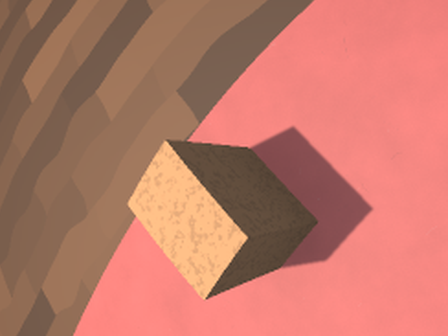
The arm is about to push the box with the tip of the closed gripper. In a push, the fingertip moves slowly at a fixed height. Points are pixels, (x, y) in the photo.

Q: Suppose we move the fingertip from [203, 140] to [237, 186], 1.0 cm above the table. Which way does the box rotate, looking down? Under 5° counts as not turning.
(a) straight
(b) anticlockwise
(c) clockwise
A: a
